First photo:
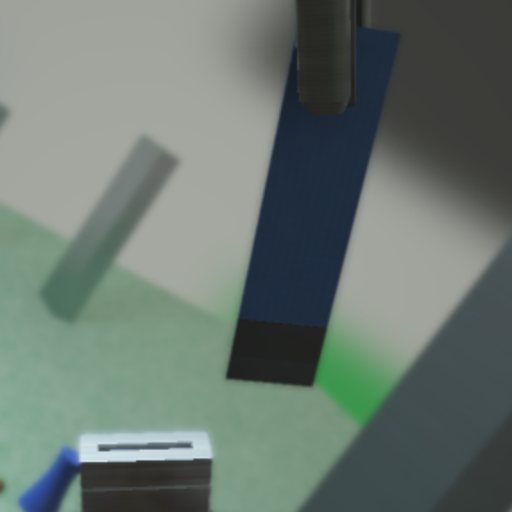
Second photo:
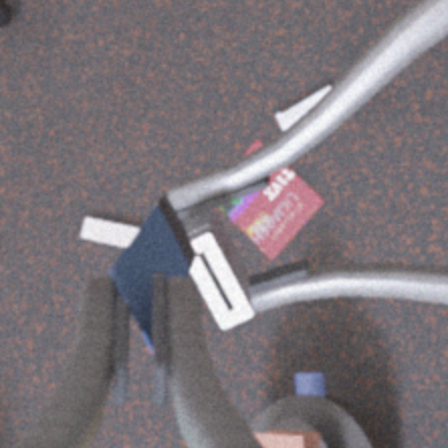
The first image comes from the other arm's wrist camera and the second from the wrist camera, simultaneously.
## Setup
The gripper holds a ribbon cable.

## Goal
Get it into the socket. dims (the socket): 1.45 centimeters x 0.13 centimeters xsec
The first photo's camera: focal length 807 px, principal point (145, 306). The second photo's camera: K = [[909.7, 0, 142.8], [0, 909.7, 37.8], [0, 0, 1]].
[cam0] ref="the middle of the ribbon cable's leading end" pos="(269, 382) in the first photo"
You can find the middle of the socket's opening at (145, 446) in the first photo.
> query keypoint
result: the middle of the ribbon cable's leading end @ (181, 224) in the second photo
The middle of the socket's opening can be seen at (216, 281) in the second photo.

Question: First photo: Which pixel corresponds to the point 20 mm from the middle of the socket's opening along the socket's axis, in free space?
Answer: (146, 334)
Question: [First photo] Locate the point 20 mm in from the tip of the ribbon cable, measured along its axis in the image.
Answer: (297, 259)
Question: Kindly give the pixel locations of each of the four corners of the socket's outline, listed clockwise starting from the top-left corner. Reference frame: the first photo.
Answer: (99, 445), (190, 442), (191, 447), (99, 450)
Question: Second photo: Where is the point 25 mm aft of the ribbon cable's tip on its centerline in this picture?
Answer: (161, 259)
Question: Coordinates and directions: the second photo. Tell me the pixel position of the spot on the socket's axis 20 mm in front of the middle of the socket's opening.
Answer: (217, 324)
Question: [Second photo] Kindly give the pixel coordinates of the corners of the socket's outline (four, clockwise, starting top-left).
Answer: (198, 254), (203, 251), (234, 309), (229, 311)
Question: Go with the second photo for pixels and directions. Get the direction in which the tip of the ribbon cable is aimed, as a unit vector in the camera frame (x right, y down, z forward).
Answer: [0.18, -0.05, 0.98]
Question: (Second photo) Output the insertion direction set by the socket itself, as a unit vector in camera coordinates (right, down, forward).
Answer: [0.06, -0.15, 0.99]
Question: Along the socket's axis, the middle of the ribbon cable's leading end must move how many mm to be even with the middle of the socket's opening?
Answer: 12 mm
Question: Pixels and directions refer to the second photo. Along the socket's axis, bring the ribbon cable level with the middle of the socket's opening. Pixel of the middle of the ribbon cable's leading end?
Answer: (182, 204)
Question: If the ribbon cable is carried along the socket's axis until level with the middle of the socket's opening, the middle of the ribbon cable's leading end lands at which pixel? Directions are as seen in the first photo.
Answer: (263, 448)
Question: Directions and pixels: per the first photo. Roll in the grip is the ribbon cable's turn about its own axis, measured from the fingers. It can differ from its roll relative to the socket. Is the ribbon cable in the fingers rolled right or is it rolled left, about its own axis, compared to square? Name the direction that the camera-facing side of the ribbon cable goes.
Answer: right
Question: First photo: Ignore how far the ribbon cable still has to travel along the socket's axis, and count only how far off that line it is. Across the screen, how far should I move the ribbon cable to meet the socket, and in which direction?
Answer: 19 mm to the left
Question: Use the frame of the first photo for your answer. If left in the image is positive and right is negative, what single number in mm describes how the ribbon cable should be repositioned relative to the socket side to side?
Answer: +19 mm
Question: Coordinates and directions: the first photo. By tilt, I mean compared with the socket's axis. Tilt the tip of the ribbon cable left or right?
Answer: Right
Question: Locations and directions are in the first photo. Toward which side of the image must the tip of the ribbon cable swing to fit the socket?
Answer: Right
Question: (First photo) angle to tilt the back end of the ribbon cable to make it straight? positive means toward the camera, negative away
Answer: +4°
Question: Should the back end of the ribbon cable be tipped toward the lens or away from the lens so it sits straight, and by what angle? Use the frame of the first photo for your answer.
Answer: Toward the lens, 4°
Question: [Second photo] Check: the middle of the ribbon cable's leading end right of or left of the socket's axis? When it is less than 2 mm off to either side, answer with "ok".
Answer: left
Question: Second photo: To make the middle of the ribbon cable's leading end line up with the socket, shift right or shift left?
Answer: right
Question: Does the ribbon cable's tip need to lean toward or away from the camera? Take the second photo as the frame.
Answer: It needs to lean toward the camera.
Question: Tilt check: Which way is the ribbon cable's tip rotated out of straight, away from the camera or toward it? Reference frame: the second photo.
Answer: The tip is rotated 6° away from the camera.
